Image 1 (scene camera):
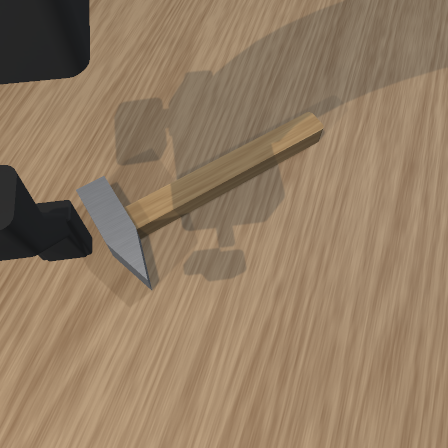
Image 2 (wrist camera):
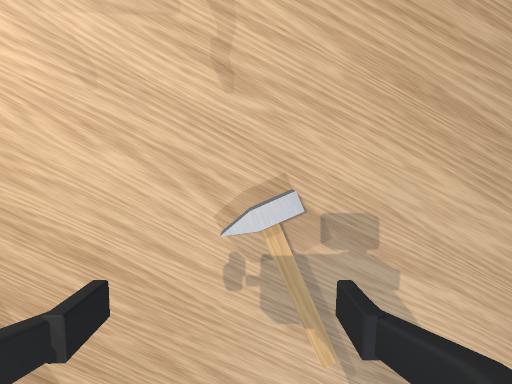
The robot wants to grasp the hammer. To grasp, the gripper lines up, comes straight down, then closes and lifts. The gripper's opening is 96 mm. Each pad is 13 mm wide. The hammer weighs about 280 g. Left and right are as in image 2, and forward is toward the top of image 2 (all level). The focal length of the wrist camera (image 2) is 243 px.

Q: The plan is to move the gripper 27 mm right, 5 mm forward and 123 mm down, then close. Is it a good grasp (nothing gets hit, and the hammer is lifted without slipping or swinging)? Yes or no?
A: No
